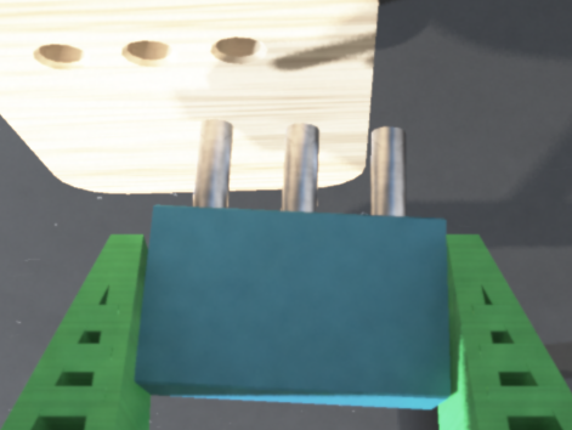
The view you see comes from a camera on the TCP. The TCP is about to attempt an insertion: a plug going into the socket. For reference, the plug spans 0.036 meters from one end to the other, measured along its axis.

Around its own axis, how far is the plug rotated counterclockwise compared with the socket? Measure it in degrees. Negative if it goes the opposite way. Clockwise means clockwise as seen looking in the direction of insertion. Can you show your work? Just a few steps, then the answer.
Across its leading end, its midline runs from x=201, y=125 to x=404, y=134
Matched to the socket, that would run from x=202, y=127 to x=404, y=131
So it's rolled about 3° clockwise
Answer: -3
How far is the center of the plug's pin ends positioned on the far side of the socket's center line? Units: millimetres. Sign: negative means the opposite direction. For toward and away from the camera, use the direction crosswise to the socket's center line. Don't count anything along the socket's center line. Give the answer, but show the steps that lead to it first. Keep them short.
Leading end at x=302, y=129, socket at x=149, y=54
Gap along the axis ≈ 7.8 mm
Pushed straight in, it lands at x=301, y=79
Its miss has a component of 22.1 px farther from the camera
Scale that way ≈ 3.33 px/mm
Offset = 22.1 / 3.33 = 6.6 mm
Answer: 6.6
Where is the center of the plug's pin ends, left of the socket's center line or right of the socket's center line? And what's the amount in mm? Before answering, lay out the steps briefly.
Leading end at x=302, y=129, socket at x=149, y=54
Gap along the axis ≈ 7.8 mm
Pushed straight in, it lands at x=301, y=79
Its miss has a component of 152.3 px right
Scale that way ≈ 7.22 px/mm
Offset = 152.3 / 7.22 = 21.1 mm
Answer: 21.1 mm right
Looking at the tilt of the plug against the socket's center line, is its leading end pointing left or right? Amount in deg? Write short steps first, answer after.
Leading end at x=302, y=129
30 mm back along its center line: x=293, y=347
If it were straight, that would be at x=307, y=348
The difference has a component of 13.8 px left
At about 7.9 px/mm, that's 13.8 / 7.9 = 1.7 mm
Its back end leans asin(1.7 / 30) = 3° that way, so its leading end points right
Answer: 3° right
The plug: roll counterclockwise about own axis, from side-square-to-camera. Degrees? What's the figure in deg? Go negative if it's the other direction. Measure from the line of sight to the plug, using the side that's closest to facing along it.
0
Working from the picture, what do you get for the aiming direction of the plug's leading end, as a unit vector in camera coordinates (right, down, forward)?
[0.05, -0.92, 0.39]
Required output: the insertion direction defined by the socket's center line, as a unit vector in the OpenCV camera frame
[-0.01, -0.92, 0.39]
